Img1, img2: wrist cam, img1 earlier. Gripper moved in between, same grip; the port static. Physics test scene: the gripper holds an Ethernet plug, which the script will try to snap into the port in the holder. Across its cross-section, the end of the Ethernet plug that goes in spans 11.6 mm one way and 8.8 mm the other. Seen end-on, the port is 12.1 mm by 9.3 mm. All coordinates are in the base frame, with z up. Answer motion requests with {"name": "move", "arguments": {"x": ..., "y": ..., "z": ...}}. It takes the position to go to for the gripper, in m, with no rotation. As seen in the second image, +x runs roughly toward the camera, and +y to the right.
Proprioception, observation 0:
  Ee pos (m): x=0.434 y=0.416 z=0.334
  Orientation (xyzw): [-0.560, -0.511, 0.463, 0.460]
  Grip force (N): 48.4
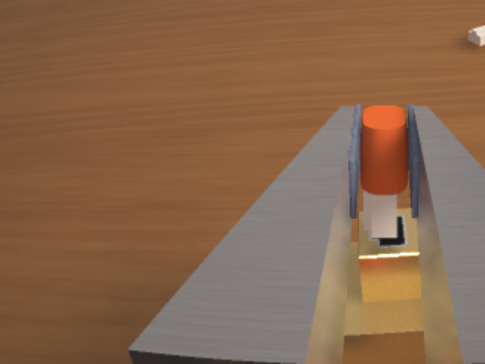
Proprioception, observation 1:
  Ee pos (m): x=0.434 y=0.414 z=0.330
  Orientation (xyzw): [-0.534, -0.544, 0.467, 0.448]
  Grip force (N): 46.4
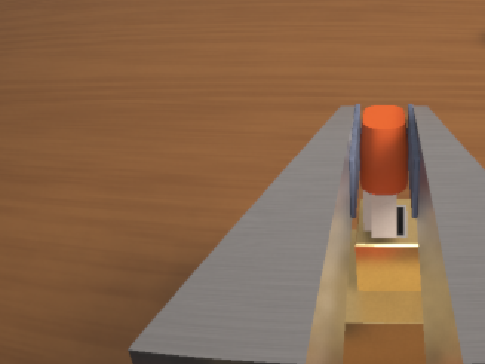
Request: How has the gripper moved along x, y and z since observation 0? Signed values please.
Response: x=0.000 y=-0.002 z=-0.004
